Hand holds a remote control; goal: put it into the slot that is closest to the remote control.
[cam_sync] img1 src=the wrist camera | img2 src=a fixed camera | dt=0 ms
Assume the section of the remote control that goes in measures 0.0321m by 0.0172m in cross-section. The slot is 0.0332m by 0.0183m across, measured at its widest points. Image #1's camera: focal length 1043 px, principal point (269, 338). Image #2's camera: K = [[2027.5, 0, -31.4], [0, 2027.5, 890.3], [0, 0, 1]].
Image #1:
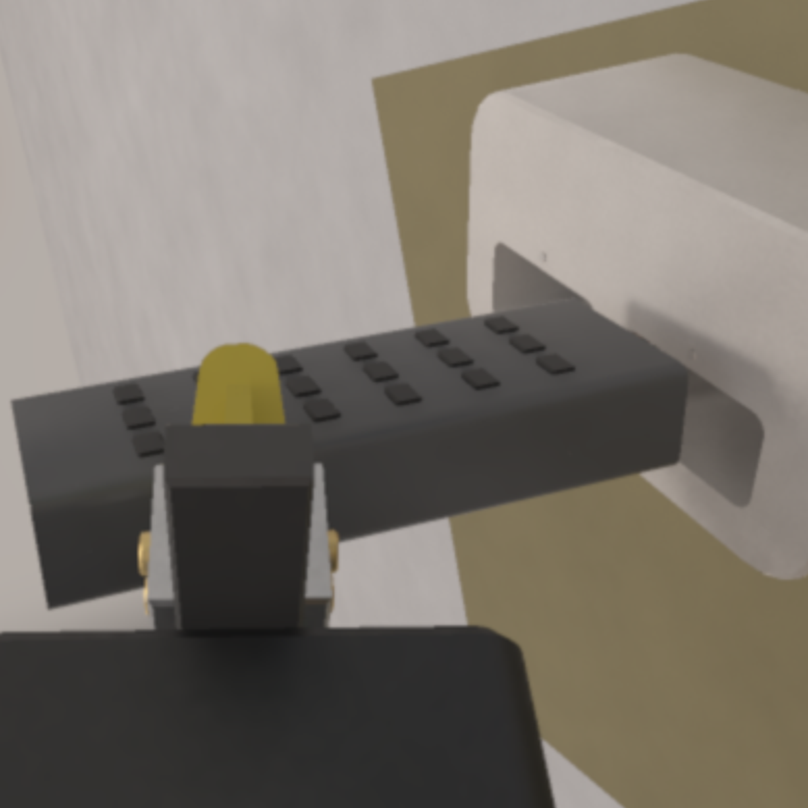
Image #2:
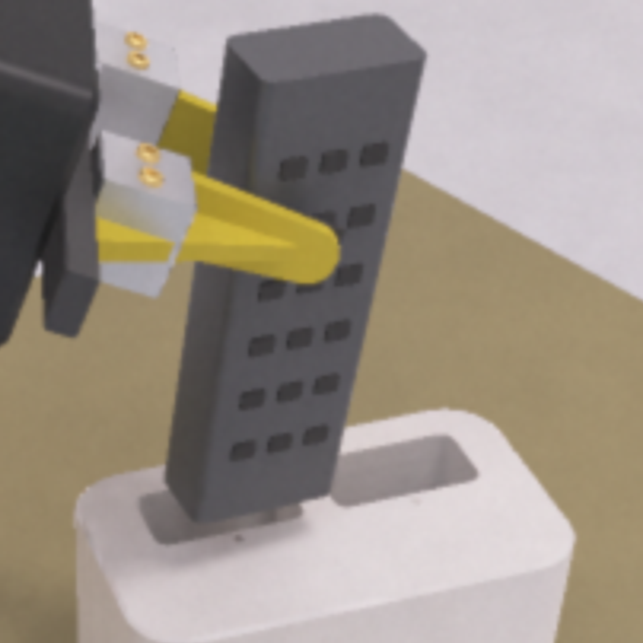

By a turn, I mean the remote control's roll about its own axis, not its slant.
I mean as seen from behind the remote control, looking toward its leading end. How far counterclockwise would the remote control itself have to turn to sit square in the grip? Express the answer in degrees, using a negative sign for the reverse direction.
-22

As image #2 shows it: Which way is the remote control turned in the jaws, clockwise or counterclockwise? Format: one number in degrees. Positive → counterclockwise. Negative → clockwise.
22
